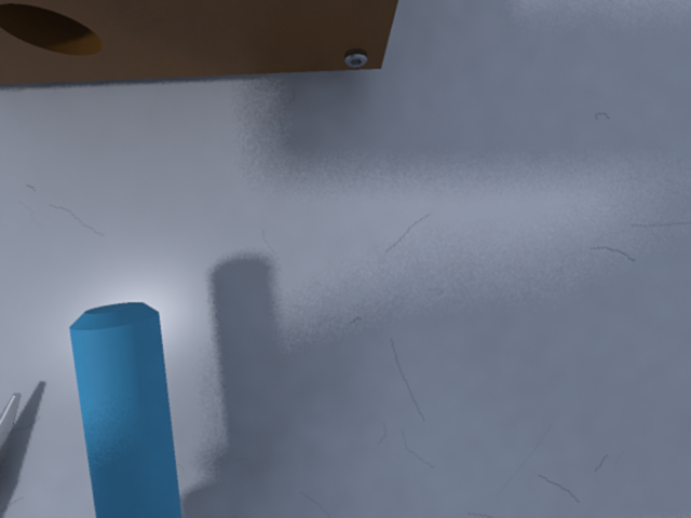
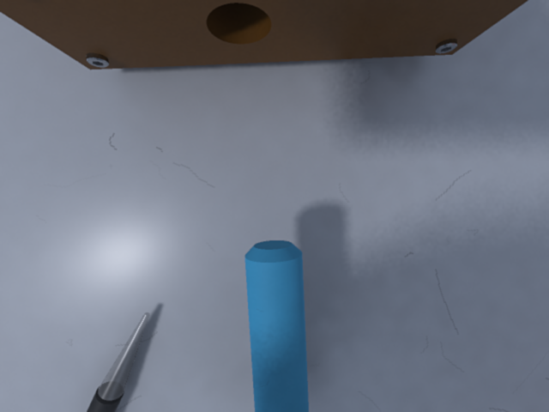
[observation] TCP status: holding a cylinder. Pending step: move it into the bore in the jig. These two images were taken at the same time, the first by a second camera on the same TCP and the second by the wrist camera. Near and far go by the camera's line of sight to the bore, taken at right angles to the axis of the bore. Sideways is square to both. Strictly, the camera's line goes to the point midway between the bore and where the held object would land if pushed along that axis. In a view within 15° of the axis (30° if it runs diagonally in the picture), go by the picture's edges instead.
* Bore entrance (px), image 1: (51, 32)
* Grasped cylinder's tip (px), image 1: (115, 307)
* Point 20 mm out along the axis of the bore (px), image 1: (69, 165)
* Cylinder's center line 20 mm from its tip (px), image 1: (129, 419)
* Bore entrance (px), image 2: (239, 26)
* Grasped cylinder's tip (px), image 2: (273, 244)
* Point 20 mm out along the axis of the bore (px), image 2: (246, 131)
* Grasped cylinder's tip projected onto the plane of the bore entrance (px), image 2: (261, 26)
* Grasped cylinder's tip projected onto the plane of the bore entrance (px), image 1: (81, 33)
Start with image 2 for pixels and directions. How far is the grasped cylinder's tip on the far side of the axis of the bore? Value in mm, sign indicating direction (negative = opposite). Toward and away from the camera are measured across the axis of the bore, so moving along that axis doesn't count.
0.2
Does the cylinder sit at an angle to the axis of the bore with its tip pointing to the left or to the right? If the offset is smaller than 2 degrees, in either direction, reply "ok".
ok
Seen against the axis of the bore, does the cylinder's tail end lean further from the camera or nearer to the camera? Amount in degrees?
0 degrees
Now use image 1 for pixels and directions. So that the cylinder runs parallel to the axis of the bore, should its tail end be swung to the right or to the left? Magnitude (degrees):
0 degrees
